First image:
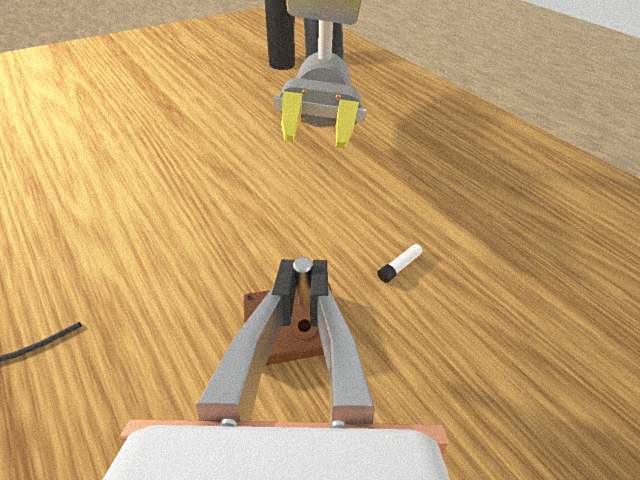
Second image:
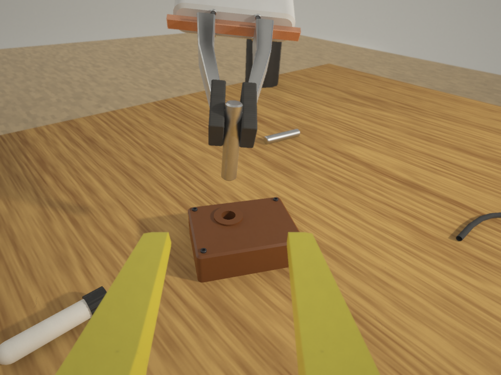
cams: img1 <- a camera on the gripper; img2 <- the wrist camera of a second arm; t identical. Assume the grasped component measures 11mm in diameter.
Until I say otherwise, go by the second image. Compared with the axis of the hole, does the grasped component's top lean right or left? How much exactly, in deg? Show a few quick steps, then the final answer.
Lower end at [228, 177]
50 mm back along its center line: [233, 110]
If it were straight, that would be at [229, 110]
The difference has a component of 4.3 px right
At about 1.59 px/mm, that's 4.3 / 1.59 = 2.7 mm
Its top leans asin(2.7 / 50) = 3° that way, so its lower end points left
Answer: Right, 3 degrees

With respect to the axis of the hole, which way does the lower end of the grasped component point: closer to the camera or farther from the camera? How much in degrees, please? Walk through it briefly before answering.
If it were straight, the grasped component would be seen about 58° from end-on
It's seen about 58° from end-on
Its top leans 58 - 58 = 0°
Answer: 0 degrees

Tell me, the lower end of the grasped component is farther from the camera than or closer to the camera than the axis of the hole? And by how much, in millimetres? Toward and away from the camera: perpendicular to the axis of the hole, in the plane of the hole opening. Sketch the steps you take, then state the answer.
The second image: lower end at [228, 177], hole at [228, 215]
The first image: lower end at [305, 301], hole at [304, 325]
Let g be the gap along the axis, d the offset away from the second image's camera, and s the offset to the right in the second image
s ≈ -0.1 mm
In the second image it looks 26.8 mm out along the axis: 0.78 g + 0.62 d = 26.8
In the first image it looks 17.4 mm out along the axis: 0.32 g - 0.95 d + 0.02 s = 17.4
Solving: g = 38.6 mm, d = -5.3 mm
Answer: Closer, 5.3 mm

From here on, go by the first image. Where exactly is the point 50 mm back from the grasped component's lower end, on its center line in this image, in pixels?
[302, 267]

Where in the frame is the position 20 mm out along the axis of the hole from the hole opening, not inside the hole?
[304, 317]

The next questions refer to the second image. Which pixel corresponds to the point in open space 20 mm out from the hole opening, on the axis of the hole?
[228, 194]

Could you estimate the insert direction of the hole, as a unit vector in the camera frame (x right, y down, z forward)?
[-0.05, 0.83, 0.55]

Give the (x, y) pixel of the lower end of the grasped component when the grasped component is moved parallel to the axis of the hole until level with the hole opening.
[228, 219]

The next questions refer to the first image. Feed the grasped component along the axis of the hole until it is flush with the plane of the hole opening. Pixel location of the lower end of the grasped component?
[304, 319]

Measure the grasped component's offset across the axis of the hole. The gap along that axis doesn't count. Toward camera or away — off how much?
5.3 mm away from the camera.
